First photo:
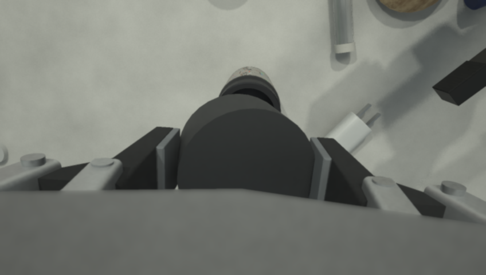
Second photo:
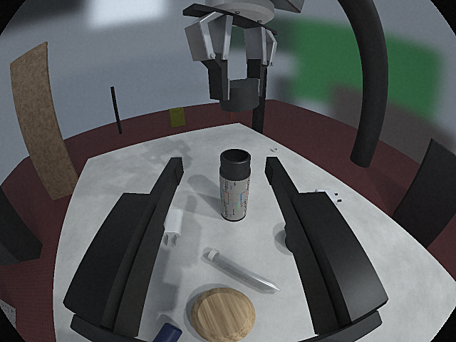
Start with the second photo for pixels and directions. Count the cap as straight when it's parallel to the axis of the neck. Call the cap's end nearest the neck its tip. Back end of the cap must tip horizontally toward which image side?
Right
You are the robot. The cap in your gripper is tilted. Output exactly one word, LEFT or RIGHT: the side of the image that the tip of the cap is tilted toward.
RIGHT
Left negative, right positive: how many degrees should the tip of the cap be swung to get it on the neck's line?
-8°
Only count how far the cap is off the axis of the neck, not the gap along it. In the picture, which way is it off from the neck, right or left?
right
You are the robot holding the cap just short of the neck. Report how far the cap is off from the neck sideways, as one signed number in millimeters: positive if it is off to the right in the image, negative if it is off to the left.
+3 mm
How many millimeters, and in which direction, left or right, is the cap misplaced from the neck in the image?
3 mm, right
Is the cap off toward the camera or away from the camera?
away from the camera
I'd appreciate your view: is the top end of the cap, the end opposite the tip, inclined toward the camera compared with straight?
Yes
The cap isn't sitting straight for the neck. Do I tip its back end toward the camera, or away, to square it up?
Away
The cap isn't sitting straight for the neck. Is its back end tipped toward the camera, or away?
Toward
